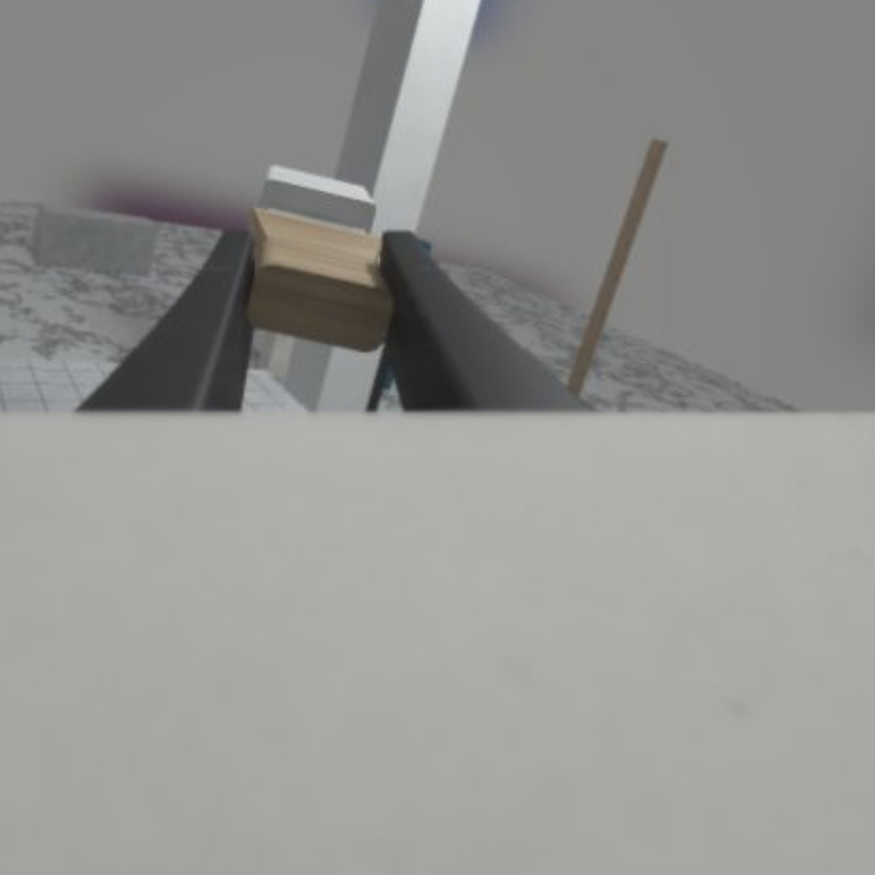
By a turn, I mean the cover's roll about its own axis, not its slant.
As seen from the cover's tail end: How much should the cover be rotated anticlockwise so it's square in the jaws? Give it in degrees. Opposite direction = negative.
14

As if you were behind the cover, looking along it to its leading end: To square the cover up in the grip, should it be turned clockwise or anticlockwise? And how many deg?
anticlockwise, 14°

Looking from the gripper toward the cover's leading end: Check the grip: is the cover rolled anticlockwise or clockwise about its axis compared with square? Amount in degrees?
clockwise, 14°
